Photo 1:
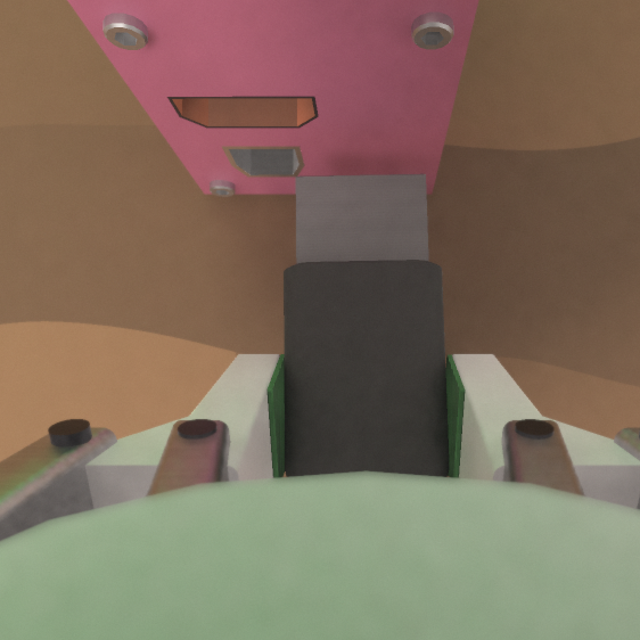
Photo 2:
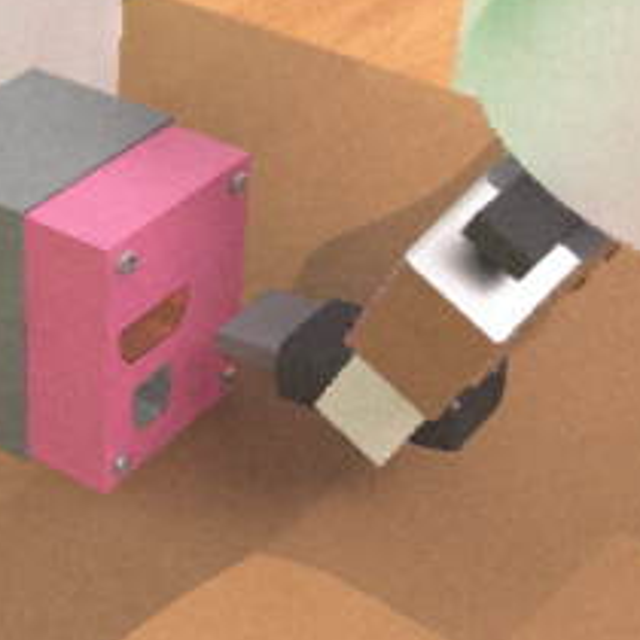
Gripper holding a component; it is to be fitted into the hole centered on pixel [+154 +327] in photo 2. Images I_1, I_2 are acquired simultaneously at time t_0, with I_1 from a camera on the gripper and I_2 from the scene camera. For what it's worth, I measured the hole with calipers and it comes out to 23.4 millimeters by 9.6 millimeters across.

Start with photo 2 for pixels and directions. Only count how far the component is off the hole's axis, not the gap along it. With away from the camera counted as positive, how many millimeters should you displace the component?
-18.8 mm
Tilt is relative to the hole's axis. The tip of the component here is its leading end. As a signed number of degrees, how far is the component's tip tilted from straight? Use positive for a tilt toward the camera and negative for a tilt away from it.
-2°
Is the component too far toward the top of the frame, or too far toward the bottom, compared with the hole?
Too far toward the top
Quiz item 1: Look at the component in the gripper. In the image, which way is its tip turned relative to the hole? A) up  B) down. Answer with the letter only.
B
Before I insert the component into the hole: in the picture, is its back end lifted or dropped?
Lifted
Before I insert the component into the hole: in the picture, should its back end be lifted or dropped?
Dropped
